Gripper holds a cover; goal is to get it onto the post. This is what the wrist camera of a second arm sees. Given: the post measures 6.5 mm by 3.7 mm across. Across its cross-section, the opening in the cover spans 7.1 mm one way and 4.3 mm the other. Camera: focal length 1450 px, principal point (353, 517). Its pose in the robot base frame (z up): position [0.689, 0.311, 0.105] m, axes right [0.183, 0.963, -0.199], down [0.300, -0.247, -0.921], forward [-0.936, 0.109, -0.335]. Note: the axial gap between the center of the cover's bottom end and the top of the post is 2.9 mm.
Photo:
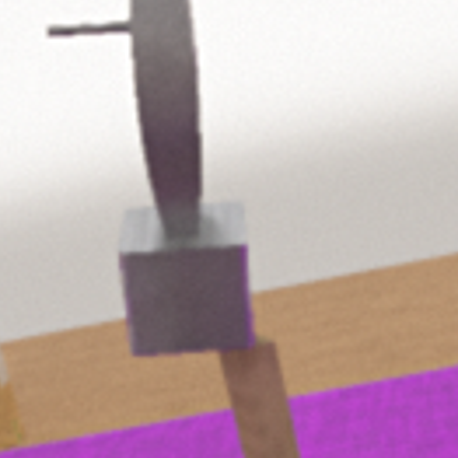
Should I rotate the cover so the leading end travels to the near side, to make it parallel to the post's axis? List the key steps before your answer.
If it were straight, the cover would be seen about 79° from end-on
It's seen about 70° from end-on
Its tail end leans 79 - 70 = 9° to the near side, so its leading end points to the far side
Final answer: yes
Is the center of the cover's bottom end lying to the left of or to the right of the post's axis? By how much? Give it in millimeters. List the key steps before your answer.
Leading end at (193, 327), post at (244, 341)
Gap along the axis ≈ 2.9 mm
Pushed straight on, it lands at (200, 356)
Its miss has a component of 46.5 px left
Scale that way ≈ 10.57 px/mm
Offset = 46.5 / 10.57 = 4.4 mm
Final answer: left, 4.4 mm
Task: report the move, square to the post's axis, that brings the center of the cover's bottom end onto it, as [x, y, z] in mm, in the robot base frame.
[-1.9, 4.5, 0.0]
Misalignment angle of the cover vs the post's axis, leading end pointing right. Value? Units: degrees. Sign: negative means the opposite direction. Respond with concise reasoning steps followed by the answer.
Leading end at (193, 327)
20 mm back along its center line: (171, 109)
If it were straight, that would be at (140, 109)
The difference has a component of 30.7 px right
At about 11.41 px/mm, that's 30.7 / 11.41 = 2.7 mm
Its tail end leans asin(2.7 / 20) = 8° that way, so its leading end points left
Final answer: -8
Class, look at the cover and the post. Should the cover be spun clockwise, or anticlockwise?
anticlockwise
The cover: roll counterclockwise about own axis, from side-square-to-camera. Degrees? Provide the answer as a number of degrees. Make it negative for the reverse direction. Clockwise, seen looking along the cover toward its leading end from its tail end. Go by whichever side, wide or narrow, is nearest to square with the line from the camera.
-2
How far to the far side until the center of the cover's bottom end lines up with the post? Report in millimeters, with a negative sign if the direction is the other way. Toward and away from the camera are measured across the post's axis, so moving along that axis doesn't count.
+2.1
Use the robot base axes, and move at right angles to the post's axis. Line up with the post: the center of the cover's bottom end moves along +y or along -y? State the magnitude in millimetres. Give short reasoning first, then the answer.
Move right ≈ 4.4 mm, along [0.05, 1.00, 0.00]
Move to the far side ≈ 2.1 mm, along [-1.00, 0.05, 0.00]
y: 4.4 × 1.0 + 2.1 × 0.05 = 4.5 mm
Final answer: +y, 4.5 mm
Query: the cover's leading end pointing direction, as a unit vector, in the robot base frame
[-0.17, -0.13, -0.98]
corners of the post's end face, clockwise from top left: (215, 342), (251, 332), (274, 340), (238, 351)
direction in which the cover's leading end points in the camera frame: [0.04, 0.88, 0.47]
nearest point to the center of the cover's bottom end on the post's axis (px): (238, 312)
